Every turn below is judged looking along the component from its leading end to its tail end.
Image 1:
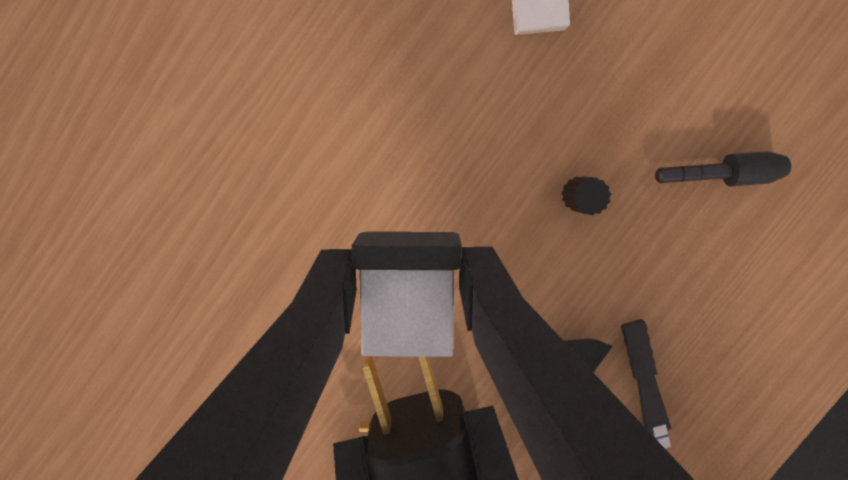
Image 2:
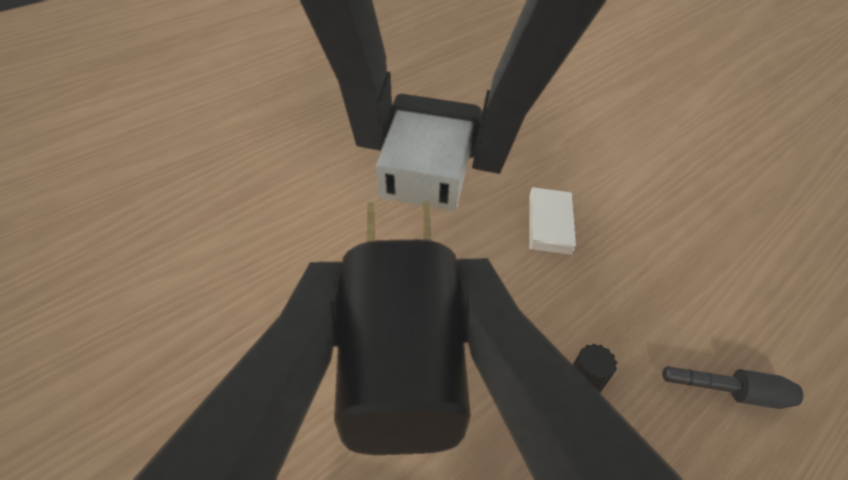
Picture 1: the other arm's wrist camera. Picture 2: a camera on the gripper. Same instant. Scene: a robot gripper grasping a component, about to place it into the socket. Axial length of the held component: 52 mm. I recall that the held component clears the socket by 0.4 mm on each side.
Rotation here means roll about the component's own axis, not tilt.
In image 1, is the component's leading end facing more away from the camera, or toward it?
Toward
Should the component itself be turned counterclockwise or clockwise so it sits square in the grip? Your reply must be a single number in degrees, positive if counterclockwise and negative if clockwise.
0
